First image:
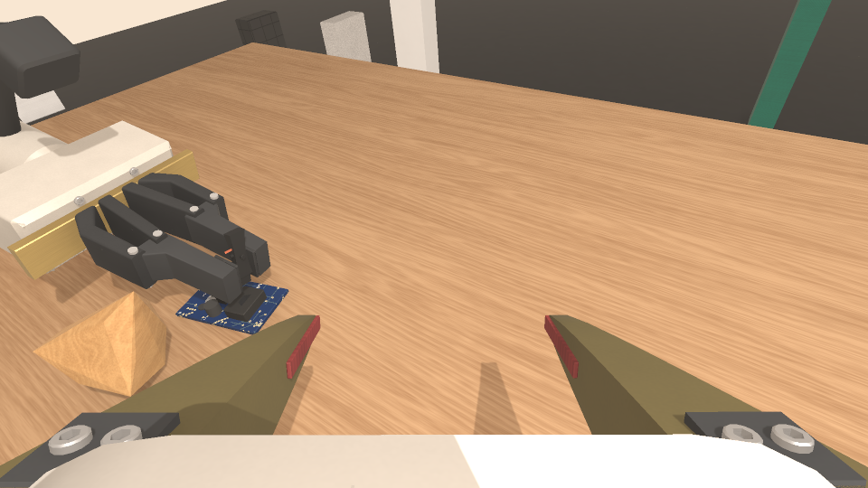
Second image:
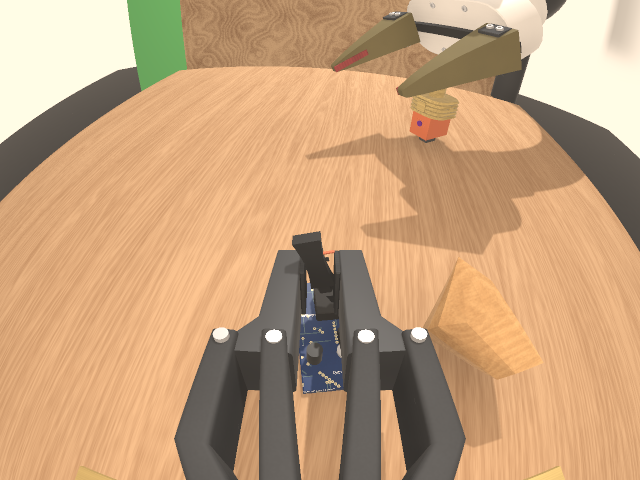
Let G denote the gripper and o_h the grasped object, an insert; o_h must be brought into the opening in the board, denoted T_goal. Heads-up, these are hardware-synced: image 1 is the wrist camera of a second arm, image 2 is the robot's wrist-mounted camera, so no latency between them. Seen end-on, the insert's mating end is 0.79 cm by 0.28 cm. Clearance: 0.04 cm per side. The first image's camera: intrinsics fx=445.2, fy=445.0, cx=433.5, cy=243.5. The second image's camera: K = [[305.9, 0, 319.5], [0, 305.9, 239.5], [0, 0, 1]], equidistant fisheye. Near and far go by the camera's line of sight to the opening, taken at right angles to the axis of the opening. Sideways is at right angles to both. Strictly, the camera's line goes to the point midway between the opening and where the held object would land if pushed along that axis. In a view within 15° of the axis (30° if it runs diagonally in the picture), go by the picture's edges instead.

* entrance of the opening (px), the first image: (243, 299)
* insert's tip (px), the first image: (244, 283)
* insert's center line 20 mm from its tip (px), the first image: (238, 251)
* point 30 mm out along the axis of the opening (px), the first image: (223, 260)
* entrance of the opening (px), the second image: (337, 298)
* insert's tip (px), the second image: (325, 290)
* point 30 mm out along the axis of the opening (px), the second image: (343, 253)
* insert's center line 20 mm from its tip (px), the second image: (314, 260)
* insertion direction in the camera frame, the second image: [-0.04, 0.71, 0.70]
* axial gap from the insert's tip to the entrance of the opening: 7.8 mm
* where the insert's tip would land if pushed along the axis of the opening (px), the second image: (325, 300)
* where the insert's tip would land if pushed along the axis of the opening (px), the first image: (248, 292)
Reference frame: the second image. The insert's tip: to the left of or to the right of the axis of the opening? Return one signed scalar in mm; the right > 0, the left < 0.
-5.2
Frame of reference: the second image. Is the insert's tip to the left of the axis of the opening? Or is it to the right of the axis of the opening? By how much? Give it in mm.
left, 5.2 mm
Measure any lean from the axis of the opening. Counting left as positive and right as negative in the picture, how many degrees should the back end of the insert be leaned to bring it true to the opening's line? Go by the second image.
-14.9°
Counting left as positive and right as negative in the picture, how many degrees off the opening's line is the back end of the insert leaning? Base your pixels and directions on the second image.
14.9°
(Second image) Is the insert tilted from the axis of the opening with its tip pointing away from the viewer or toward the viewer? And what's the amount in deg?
away, 2.6°
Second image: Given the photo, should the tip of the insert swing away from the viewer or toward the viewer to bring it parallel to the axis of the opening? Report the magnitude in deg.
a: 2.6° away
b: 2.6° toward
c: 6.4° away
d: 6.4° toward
b
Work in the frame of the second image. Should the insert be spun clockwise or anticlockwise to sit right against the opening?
anticlockwise
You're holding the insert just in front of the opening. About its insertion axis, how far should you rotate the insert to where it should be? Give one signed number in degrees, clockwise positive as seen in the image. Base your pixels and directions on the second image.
-6.7°
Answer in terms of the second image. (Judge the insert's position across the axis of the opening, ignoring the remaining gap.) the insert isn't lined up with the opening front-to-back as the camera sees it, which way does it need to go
back, away from the camera
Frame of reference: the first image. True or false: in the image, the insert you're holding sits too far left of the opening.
False
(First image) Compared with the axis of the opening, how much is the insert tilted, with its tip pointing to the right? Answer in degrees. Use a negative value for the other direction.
-12.6
